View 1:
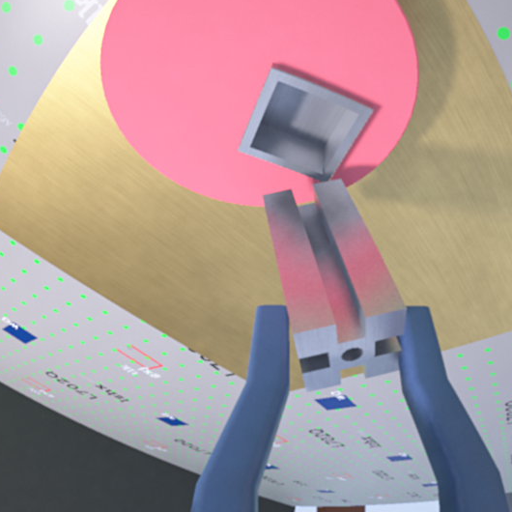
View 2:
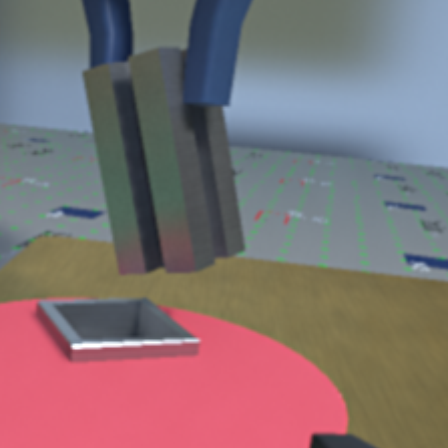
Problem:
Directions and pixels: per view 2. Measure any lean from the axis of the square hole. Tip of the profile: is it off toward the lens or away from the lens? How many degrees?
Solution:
Toward the lens, 5°
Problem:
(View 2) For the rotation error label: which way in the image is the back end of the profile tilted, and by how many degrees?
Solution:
Left, 16°
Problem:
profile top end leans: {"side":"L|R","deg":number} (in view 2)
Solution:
{"side":"L","deg":16}
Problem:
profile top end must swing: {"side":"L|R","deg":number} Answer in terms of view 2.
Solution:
{"side":"R","deg":16}
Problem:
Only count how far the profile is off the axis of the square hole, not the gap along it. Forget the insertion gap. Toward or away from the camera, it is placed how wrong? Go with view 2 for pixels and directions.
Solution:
Too far away from the camera
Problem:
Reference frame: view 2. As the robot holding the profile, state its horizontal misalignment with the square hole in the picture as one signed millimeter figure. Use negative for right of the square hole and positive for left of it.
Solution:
-19.5 mm
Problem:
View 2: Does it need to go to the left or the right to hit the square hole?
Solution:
left
